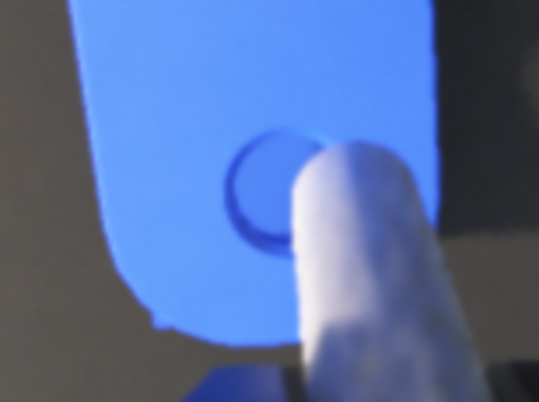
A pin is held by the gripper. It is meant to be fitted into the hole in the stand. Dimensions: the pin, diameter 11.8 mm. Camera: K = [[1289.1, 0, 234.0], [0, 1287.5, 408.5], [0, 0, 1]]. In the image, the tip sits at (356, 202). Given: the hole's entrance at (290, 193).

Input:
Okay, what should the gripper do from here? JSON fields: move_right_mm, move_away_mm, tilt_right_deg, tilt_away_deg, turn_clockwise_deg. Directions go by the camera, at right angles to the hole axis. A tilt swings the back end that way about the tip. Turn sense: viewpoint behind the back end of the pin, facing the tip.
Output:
{"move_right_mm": -6.2, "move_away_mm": 2.8, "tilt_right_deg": 1, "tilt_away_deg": -3, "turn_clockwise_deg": 0}
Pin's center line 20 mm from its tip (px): (373, 286)
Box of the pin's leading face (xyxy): [293, 140, 419, 260]
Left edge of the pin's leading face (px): (294, 215)
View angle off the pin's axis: 20°
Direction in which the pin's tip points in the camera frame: [0.01, -0.48, 0.88]
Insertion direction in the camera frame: [0.00, -0.43, 0.90]
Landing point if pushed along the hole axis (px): (342, 155)
